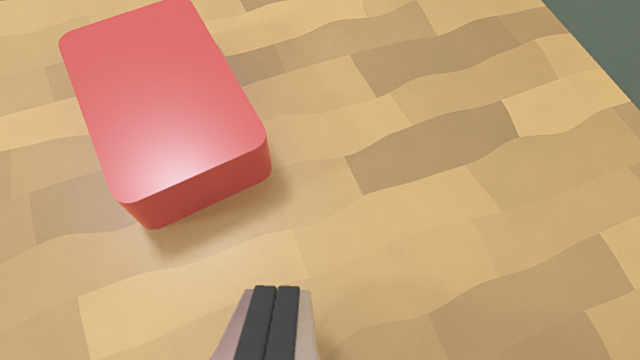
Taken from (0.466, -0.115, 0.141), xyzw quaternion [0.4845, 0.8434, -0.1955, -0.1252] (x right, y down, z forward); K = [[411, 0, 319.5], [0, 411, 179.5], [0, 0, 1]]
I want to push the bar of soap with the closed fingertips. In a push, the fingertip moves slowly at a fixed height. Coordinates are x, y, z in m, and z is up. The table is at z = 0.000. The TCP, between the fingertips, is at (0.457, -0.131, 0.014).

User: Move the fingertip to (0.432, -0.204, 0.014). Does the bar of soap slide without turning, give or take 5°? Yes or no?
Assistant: No
